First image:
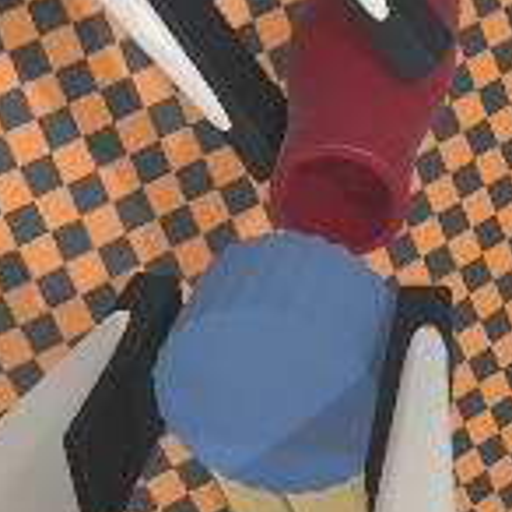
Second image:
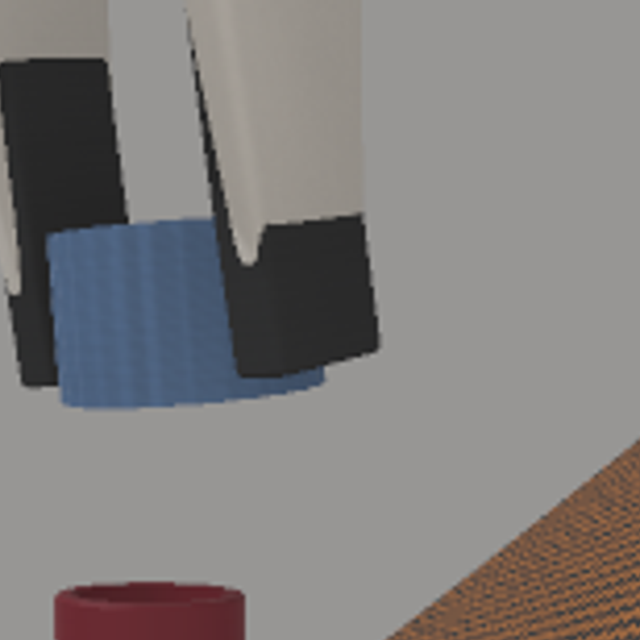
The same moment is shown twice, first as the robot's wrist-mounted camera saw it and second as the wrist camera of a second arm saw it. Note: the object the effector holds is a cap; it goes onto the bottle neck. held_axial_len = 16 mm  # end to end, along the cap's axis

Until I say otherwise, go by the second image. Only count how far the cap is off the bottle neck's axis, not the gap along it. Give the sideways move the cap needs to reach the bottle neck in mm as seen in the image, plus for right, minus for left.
-4.3 mm

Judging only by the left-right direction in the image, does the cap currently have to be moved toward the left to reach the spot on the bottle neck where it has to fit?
Yes

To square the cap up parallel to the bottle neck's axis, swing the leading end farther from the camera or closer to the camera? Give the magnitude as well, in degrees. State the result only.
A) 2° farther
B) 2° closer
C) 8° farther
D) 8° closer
D

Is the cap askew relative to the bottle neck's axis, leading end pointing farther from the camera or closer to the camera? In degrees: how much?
8° farther

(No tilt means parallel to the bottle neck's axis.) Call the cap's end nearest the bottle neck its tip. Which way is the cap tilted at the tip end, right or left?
Right

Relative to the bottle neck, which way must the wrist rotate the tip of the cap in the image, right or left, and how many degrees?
Left, 5 degrees
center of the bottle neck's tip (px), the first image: (337, 203)
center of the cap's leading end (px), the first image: (297, 324)
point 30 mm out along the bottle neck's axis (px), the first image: (302, 363)
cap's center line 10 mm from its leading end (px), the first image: (279, 373)
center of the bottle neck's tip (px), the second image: (149, 592)
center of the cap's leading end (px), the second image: (193, 391)
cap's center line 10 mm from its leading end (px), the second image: (185, 290)
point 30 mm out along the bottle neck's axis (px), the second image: (151, 289)
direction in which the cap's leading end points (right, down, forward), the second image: [0.07, 0.99, 0.12]
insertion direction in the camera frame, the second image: [0.00, 1.00, -0.02]
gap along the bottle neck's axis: 20.0 mm
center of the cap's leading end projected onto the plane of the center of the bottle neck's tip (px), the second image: (193, 592)
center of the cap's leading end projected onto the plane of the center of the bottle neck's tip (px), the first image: (321, 223)
